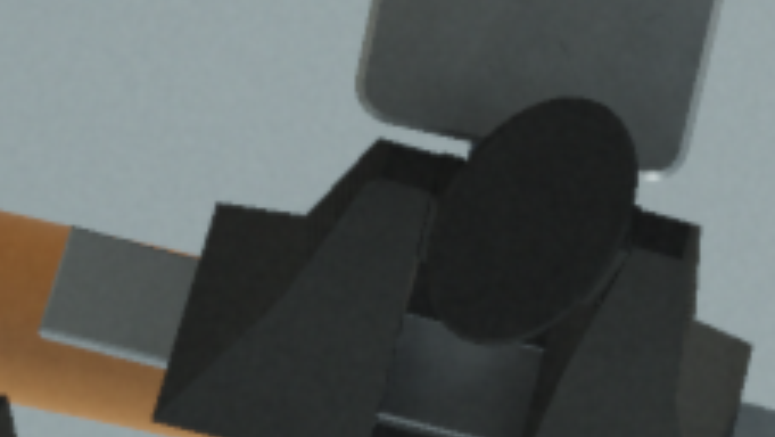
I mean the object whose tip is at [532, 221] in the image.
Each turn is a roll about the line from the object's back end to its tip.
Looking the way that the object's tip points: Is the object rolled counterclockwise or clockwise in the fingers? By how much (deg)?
Counterclockwise, 17.8 deg
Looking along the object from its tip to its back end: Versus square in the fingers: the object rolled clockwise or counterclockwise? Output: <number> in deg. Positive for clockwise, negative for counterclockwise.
17.8
